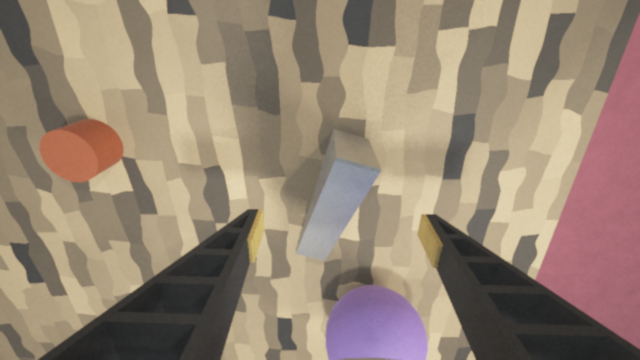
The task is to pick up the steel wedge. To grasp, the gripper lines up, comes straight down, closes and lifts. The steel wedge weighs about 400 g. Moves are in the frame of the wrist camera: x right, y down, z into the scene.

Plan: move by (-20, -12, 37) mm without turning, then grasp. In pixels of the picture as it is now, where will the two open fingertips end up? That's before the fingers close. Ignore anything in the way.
(241, 190) and (363, 193)

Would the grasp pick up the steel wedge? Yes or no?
Yes

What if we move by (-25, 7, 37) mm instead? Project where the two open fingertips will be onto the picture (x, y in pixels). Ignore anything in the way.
(233, 223) and (355, 227)

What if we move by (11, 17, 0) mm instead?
(286, 256) and (441, 261)

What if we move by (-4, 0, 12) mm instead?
(260, 216) and (404, 220)

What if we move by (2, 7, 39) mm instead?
(280, 222) and (401, 225)

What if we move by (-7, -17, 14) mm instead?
(254, 181) and (395, 185)

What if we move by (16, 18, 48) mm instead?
(304, 237) and (419, 240)

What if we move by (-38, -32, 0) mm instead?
(183, 151) and (337, 156)
